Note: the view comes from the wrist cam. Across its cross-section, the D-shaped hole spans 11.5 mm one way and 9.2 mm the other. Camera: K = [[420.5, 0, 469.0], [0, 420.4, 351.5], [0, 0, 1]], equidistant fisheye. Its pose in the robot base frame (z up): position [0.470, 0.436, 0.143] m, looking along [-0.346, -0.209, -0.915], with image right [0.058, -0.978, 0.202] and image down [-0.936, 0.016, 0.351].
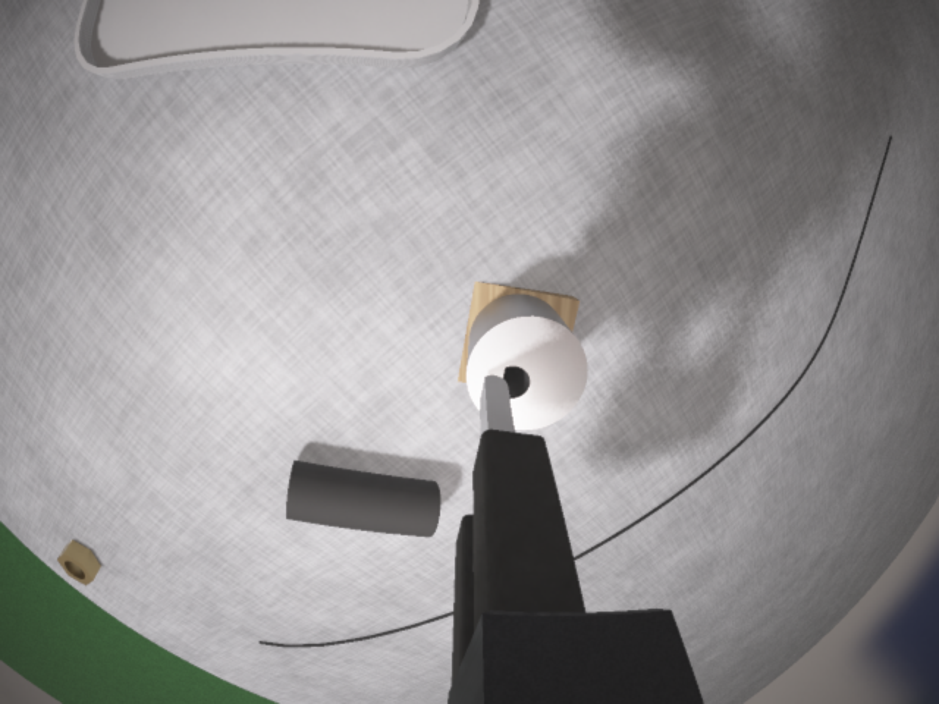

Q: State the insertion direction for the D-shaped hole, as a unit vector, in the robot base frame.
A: [-0.02, -0.22, -0.98]
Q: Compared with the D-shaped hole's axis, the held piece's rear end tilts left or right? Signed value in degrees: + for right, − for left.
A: 0
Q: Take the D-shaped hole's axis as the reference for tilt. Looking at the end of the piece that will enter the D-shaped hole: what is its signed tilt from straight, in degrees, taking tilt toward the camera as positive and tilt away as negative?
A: 5°
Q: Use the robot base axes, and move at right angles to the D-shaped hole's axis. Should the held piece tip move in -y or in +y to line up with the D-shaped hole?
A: -y
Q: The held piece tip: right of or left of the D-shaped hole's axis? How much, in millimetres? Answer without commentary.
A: Left, 6.9 mm
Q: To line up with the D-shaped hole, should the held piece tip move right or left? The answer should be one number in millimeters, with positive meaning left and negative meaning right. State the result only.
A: -6.9
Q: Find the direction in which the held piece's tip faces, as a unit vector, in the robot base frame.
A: [0.07, -0.20, -0.98]
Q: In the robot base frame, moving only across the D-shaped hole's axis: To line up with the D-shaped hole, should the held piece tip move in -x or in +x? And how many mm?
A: +x, 1.8 mm
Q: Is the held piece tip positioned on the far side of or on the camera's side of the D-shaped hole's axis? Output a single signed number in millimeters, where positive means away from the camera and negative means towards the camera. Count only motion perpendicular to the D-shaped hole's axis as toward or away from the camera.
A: 0.4
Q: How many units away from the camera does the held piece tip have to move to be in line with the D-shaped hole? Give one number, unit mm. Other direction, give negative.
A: -0.4
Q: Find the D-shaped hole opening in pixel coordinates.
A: (512, 382)
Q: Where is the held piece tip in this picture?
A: (491, 389)
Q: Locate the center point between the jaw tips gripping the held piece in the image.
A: (496, 497)
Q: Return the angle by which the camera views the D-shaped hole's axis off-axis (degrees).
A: 23°
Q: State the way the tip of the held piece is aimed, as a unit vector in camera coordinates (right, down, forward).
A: [0.00, -0.41, 0.91]
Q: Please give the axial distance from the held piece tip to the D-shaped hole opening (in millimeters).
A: 1.9 mm
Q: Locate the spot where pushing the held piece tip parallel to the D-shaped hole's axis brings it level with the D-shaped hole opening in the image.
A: (491, 386)
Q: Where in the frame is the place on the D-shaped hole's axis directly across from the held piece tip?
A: (512, 385)
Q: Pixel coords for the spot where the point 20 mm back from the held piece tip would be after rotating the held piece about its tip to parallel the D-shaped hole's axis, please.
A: (493, 418)
